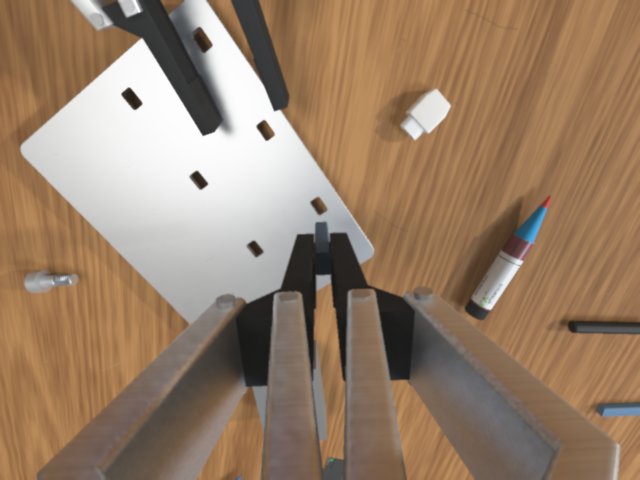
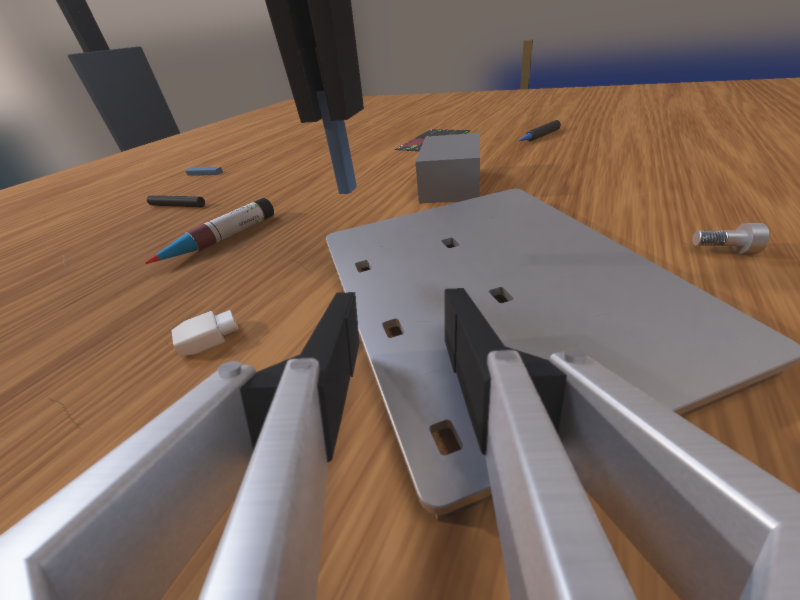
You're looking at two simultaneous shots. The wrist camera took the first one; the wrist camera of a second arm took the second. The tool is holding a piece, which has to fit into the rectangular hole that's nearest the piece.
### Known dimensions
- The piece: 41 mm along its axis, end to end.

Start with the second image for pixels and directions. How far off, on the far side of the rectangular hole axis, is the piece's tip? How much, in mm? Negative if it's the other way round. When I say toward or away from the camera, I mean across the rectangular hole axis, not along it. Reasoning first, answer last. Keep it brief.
The second image: leading end at x=347, y=189, rectangular hole at x=363, y=266
The first image: leading end at x=321, y=230, rectangular hole at x=318, y=206
Let g be the gap along the axis, d the offset away from the second image's camera, and s the offset to the right in the second image
s ≈ 0.3 mm
In the second image it looks 36.2 mm out along the axis: 0.86 g + 0.51 d = 36.2
In the first image it looks 12.5 mm out along the axis: 0.24 g + 0.87 d + 0.42 s = 12.5
Solving: g = 40.2 mm, d = 3.1 mm
So: 3.1
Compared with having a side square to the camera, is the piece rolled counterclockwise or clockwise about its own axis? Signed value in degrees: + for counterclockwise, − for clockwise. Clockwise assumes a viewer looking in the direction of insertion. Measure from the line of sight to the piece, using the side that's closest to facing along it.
-25
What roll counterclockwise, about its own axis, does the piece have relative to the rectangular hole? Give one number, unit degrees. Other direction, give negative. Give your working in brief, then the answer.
Across its leading end, its midline runs from x=341, y=189 to x=354, y=189
Matched to the rectangular hole, that would run from x=341, y=191 to x=354, y=188
So it's rolled about 32° clockwise
So: -32
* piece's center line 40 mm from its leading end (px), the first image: x=323, y=262
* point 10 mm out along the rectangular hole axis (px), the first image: x=318, y=210
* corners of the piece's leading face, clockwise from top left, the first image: x=315, y=222, x=327, y=221, x=327, y=239, x=315, y=239
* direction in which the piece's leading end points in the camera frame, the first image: [-0.03, -0.35, 0.94]
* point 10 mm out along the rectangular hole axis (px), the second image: x=359, y=249
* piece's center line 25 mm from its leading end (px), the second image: x=336, y=132
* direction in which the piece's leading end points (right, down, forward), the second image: [0.11, 0.79, 0.61]
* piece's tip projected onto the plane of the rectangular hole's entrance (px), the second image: x=363, y=263
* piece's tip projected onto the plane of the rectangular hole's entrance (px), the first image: x=320, y=210
